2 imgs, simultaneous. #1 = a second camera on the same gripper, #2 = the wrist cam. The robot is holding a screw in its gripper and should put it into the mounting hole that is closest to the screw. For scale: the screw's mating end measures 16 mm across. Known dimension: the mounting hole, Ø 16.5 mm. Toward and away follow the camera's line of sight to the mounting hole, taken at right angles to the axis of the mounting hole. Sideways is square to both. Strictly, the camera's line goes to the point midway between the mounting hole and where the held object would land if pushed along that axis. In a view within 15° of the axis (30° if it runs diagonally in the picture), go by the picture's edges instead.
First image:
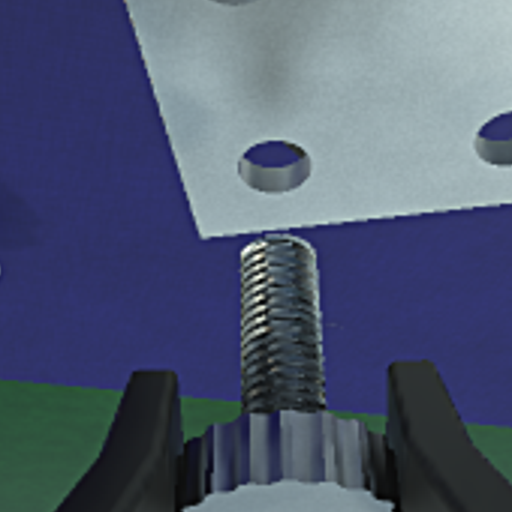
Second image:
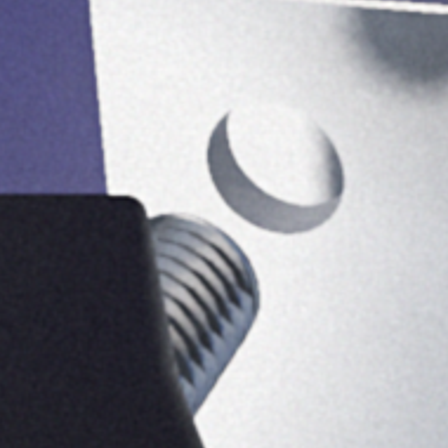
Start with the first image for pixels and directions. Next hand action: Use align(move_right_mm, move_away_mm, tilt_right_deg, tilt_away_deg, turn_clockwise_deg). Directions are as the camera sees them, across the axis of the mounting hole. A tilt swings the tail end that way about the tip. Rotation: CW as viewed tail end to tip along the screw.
align(0.0, -0.1, 0, 0, 0)
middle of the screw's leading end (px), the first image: (278, 257)
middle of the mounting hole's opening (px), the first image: (274, 167)
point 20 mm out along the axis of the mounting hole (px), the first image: (277, 236)
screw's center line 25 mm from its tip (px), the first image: (281, 359)
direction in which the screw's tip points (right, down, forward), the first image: [-0.02, -0.80, 0.60]
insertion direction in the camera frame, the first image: [-0.02, -0.80, 0.60]
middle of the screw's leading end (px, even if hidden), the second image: (190, 279)
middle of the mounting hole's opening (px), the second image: (273, 168)
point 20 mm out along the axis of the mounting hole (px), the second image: (211, 253)
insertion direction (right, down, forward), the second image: [0.46, -0.27, 0.85]
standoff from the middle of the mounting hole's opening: 25.6 mm
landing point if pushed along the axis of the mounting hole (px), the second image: (272, 168)
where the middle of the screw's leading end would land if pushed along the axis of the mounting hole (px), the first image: (274, 168)
